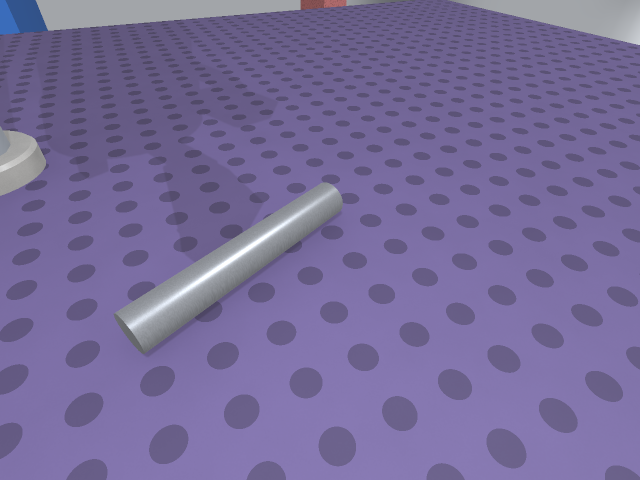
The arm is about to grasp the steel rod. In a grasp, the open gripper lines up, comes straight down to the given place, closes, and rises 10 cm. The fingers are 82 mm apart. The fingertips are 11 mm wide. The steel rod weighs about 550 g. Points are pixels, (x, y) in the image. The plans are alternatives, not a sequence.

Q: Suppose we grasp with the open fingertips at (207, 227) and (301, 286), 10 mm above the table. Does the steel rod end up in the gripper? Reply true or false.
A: true

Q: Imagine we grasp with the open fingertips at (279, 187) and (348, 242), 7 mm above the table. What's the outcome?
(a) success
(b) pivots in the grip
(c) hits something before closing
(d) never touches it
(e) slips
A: b

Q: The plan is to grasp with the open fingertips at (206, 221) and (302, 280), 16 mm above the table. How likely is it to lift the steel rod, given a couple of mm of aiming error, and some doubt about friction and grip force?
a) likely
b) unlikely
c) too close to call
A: c

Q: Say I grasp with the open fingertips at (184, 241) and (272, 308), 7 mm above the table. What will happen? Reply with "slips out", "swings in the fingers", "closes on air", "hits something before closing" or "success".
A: success
